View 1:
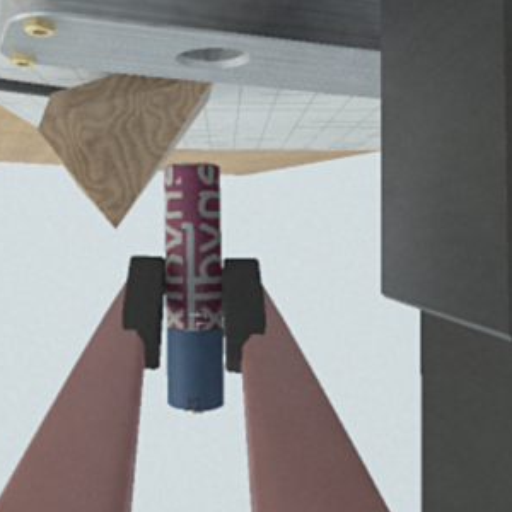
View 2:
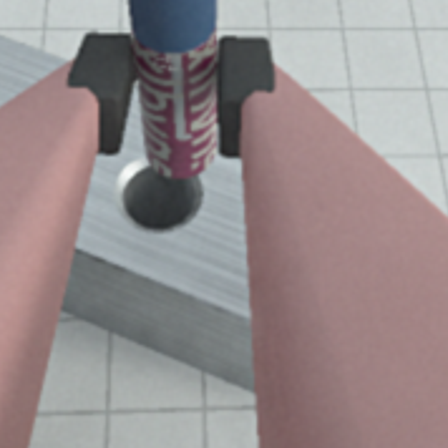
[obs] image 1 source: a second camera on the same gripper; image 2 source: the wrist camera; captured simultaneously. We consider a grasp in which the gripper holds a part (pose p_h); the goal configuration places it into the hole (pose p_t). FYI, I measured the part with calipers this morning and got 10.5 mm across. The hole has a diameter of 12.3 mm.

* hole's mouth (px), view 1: [212, 58]
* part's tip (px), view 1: [191, 165]
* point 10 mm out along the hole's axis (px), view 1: [211, 109]
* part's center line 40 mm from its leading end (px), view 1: [195, 382]
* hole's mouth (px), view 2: [159, 193]
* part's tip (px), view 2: [180, 148]
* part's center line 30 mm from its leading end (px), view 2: [173, 18]
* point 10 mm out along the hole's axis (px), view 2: [158, 163]
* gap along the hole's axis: 21.5 mm
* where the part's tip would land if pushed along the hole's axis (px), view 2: [179, 215]
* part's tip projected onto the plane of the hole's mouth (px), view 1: [194, 53]

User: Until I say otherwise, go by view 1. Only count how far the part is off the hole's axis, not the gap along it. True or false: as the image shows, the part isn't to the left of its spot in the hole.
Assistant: False

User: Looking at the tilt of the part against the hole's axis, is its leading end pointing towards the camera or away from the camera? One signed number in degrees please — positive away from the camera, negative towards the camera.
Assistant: -0.7

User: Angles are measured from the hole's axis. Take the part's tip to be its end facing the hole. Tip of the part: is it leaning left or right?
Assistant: Left.

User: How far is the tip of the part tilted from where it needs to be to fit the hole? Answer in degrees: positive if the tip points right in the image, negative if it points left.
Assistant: -2.1°

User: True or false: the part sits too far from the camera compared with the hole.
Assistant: False

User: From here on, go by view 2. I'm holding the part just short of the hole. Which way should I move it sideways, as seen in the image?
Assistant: Left.

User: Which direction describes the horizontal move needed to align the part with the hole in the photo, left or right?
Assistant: Left
